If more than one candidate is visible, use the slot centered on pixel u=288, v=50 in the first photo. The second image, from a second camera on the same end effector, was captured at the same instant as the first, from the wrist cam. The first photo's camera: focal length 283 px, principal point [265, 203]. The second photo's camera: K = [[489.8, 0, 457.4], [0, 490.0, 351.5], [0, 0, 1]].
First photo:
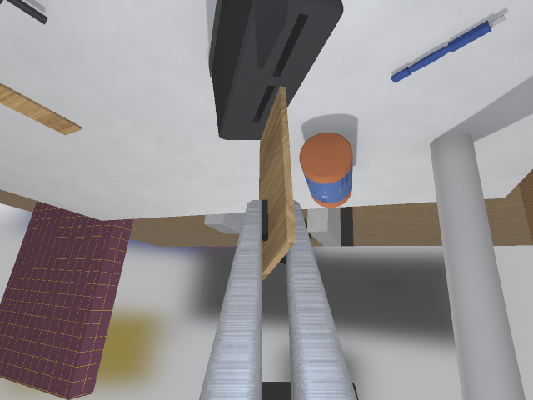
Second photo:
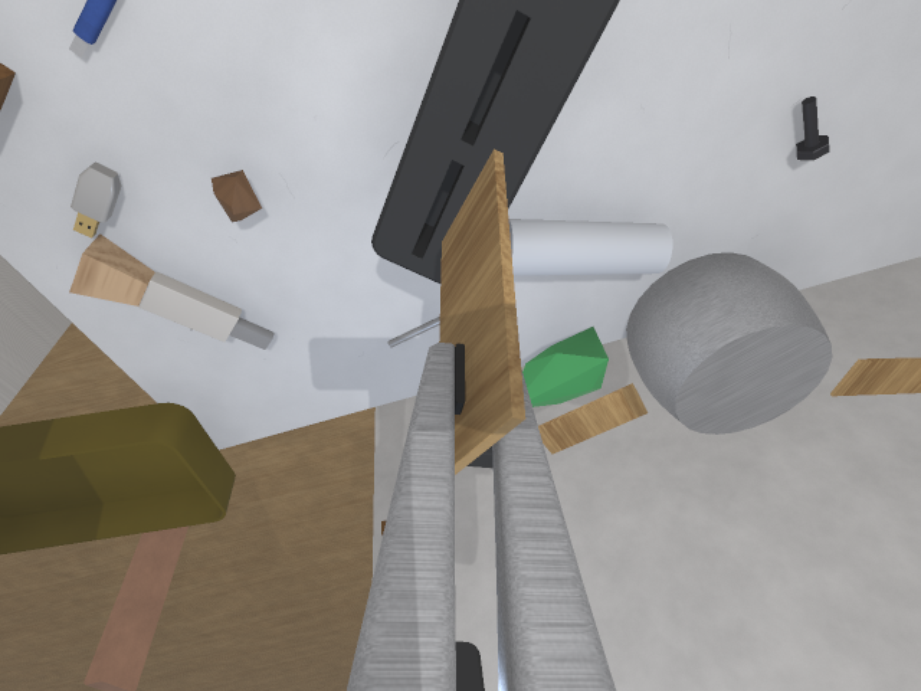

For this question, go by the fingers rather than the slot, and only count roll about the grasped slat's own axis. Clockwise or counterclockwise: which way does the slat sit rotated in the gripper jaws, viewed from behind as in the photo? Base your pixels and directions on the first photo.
Clockwise

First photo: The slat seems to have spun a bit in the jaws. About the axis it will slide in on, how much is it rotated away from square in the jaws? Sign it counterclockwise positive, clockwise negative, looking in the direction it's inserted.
-16°

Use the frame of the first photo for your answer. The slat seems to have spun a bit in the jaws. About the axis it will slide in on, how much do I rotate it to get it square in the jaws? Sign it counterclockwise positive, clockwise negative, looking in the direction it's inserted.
16°

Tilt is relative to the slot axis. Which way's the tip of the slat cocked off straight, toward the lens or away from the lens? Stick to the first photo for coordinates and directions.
Away

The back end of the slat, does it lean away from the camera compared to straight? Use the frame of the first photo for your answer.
No

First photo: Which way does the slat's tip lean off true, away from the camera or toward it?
Away

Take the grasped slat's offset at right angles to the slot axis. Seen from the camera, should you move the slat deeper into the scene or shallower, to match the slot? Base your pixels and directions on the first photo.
Shallower

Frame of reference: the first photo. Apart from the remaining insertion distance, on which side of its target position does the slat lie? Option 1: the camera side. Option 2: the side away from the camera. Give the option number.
2

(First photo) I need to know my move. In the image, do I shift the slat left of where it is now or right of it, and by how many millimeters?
Right of it, 15.3 mm

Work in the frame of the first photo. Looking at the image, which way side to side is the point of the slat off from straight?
Right

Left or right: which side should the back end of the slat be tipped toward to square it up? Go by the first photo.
Right

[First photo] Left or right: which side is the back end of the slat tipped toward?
Left
